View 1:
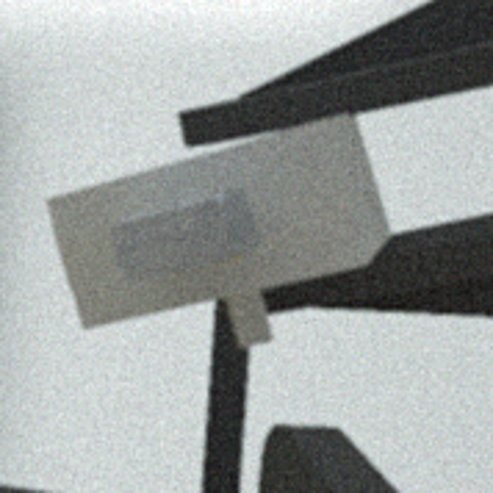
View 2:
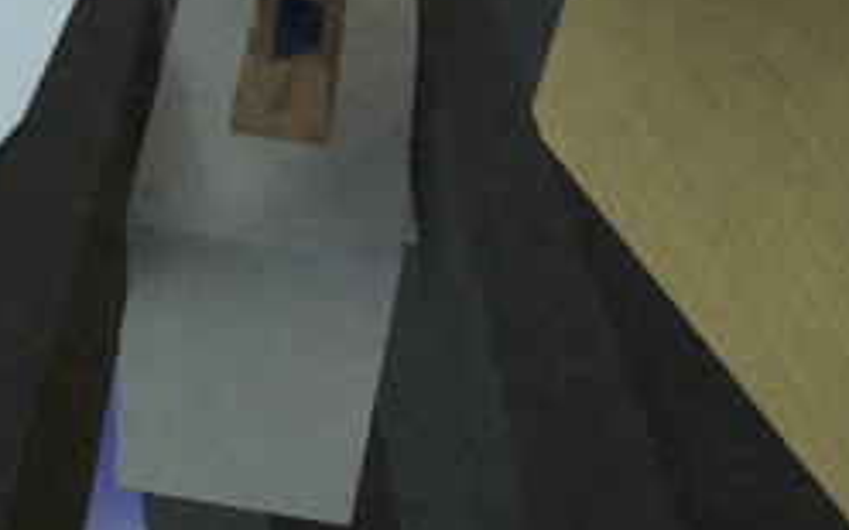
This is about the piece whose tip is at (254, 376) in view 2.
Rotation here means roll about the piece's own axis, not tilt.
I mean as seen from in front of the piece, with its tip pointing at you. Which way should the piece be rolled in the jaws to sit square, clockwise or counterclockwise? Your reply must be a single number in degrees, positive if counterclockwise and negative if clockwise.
-5

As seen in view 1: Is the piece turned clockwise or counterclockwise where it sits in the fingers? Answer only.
counterclockwise

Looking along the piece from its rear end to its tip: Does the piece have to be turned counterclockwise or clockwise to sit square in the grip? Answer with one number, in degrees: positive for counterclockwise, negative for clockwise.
+5
